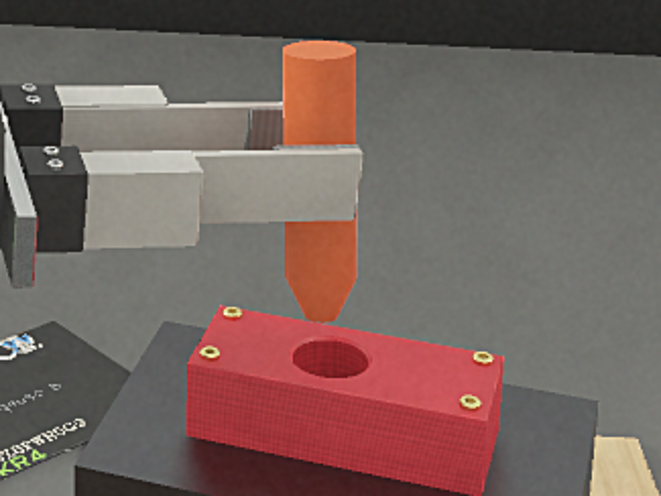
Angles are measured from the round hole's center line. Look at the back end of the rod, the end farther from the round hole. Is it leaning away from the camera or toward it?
Away
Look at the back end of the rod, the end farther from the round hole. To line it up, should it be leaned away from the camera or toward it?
Toward it
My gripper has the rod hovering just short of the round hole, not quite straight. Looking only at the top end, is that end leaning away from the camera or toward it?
Away from the camera.
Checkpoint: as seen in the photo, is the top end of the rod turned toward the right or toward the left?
left
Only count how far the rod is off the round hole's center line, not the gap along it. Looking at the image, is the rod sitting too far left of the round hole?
Yes
